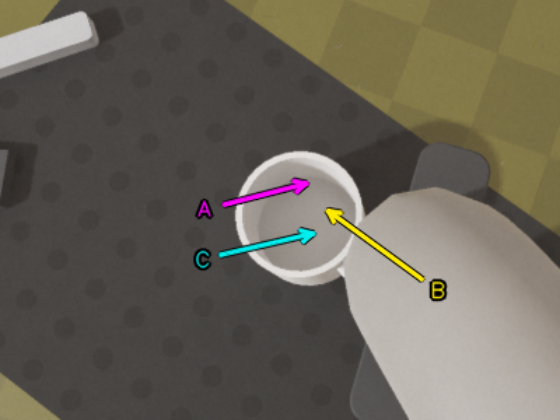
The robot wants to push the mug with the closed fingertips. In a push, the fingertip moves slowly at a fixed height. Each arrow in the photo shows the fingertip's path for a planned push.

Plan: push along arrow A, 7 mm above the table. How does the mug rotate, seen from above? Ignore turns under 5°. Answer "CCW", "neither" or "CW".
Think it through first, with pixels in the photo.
The push goes from (224, 204) to (306, 183).
In the photo, it goes mostly right.
The center of mass is at (312, 229). Projected to the push's height, it's at (315, 234).
The push's line passes above the center of mass.
Pushing right, above the center of mass, turns it clockwise.
Answer: CW
